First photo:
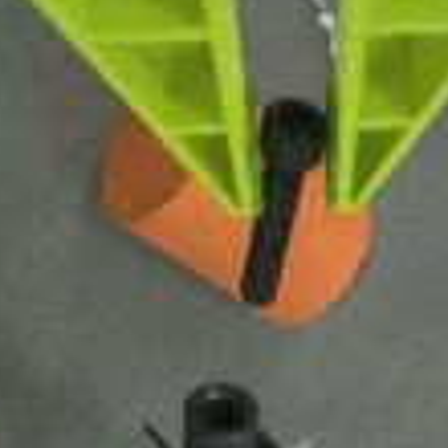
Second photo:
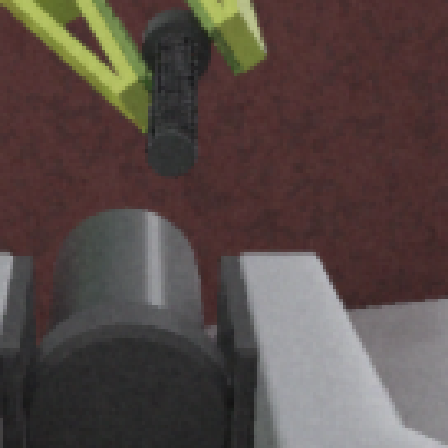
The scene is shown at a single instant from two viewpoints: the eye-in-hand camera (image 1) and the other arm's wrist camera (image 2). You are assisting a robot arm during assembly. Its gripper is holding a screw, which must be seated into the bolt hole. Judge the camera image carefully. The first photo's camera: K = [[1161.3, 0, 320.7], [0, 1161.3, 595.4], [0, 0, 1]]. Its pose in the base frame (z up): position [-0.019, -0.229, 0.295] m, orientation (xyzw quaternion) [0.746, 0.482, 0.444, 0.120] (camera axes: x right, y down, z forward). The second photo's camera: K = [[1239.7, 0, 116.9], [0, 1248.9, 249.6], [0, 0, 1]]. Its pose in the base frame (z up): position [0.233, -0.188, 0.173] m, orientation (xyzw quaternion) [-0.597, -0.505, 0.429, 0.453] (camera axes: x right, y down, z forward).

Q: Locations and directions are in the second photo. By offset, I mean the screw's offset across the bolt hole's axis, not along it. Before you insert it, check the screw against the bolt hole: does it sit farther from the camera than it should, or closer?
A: Closer
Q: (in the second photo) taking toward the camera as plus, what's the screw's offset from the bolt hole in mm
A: +2 mm
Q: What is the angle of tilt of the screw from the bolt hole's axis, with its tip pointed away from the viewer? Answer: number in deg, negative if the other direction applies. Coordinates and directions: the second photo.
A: 7
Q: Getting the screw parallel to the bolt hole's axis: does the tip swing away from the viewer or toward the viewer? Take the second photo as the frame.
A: toward
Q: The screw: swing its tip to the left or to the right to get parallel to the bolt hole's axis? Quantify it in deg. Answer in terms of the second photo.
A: right, 4°
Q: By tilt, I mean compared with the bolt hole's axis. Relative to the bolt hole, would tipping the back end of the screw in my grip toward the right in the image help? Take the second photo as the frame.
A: No
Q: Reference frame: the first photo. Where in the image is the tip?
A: [257, 294]
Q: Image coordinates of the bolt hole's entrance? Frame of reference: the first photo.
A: [221, 409]
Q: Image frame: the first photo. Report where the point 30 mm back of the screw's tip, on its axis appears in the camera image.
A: [290, 144]
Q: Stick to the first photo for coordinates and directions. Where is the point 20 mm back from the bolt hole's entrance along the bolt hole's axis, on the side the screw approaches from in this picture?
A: [222, 327]
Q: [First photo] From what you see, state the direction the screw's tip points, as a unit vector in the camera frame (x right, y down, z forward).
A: [-0.20, 0.47, 0.86]
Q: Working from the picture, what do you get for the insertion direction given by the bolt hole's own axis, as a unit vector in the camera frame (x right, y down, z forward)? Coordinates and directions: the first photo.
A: [-0.08, 0.54, 0.84]
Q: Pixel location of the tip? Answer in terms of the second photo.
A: [171, 155]
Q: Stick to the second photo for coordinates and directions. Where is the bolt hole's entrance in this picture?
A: [125, 273]
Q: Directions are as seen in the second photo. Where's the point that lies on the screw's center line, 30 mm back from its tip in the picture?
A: [176, 52]
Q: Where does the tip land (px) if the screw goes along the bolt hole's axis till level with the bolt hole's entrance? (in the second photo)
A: [182, 253]
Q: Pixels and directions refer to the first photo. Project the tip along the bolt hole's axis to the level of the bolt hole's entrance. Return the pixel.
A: [252, 404]
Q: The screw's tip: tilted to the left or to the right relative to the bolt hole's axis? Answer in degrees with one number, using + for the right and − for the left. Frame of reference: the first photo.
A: -7
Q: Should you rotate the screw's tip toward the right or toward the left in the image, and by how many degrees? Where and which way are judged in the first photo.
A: Toward the right, 7°
